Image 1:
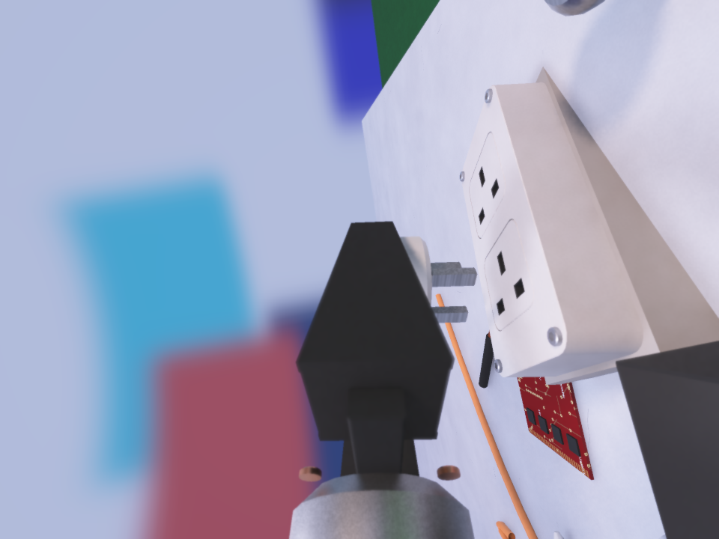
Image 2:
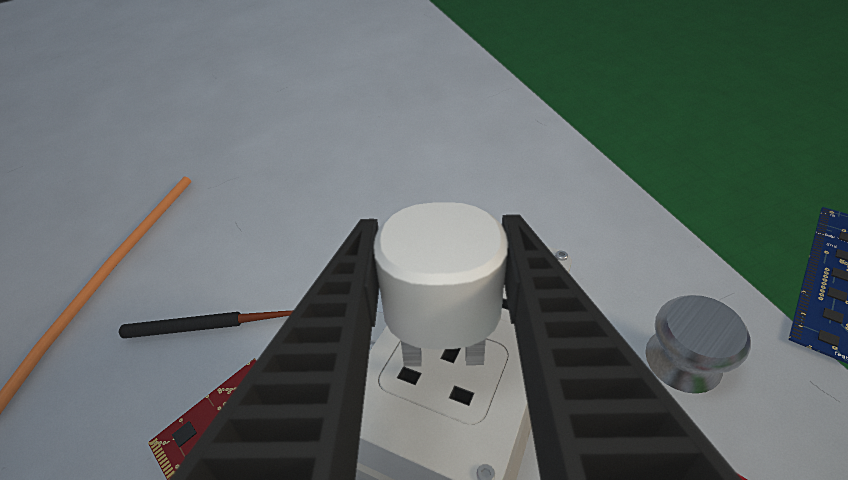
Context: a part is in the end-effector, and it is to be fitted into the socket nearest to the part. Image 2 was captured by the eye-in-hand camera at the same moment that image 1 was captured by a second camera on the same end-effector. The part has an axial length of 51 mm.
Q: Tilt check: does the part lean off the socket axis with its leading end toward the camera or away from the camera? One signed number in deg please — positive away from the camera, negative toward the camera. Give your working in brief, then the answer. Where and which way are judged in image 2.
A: Leading end at [443, 340]
50 mm back along its center line: [440, 236]
If it were straight, that would be at [440, 236]
The difference has a component of 0.0 px toward the camera
At about 2.08 px/mm, that's 0.0 / 2.08 = 0.0 mm
Its rear end leans asin(0.0 / 50) = 0° that way
=> 0
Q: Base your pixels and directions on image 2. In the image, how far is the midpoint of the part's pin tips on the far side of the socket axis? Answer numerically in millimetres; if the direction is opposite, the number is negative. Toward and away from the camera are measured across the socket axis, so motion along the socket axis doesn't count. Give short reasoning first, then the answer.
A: Image 2: leading end at [443, 340], socket at [444, 366]
Image 1: leading end at [465, 281], socket at [504, 278]
Let g be the gap along the axis, d the offset away from image 2's camera, and s the offset to the right in image 2
s ≈ -0.3 mm
In image 2 it looks 9.2 mm out along the axis: 0.57 g + 0.82 d = 9.2
In image 1 it looks 16.0 mm out along the axis: 0.93 g + 0.27 d - 0.24 s = 16.0
Solving: g = 17.4 mm, d = -0.9 mm
=> -0.9
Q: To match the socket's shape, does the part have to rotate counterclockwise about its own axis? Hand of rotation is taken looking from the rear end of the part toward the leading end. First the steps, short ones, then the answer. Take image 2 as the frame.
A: Across its leading end, its midline runs from [405, 341] to [481, 339]
Matched to the socket, that would run from [409, 328] to [479, 352]
So it's rolled about 24° counterclockwise
=> No
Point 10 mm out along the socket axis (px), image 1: [481, 279]
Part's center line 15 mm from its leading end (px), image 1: [431, 282]
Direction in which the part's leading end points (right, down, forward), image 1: [1.00, -0.03, -0.04]
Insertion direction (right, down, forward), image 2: [0.04, 0.77, 0.64]
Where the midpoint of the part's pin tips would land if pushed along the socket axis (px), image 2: [443, 368]
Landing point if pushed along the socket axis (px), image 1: [505, 280]
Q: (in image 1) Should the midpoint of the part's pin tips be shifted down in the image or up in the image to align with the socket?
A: Up
